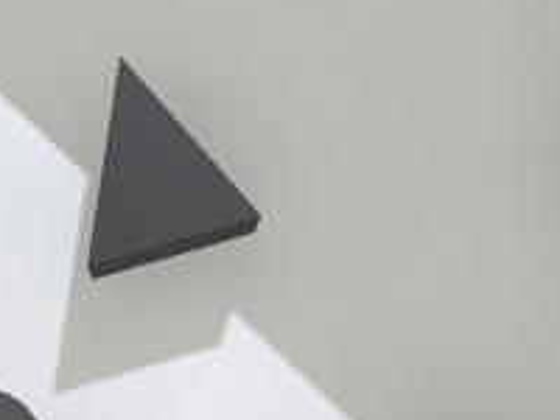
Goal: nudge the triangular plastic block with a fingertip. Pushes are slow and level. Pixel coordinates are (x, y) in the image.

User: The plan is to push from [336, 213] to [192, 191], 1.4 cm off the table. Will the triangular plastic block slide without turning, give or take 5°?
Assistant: No
